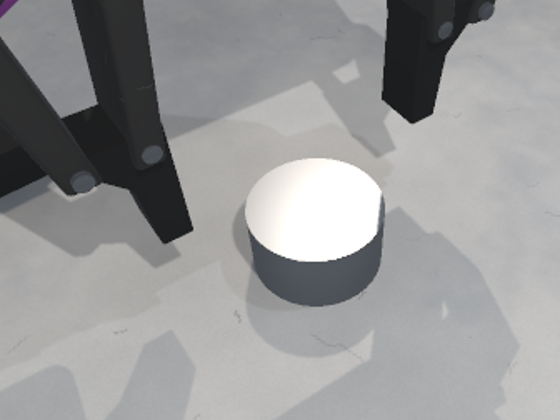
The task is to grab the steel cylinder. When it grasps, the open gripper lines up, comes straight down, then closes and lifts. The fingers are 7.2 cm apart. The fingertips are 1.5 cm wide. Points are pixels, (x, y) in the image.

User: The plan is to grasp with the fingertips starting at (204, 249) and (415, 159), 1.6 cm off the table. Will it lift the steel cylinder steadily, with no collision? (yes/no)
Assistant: yes
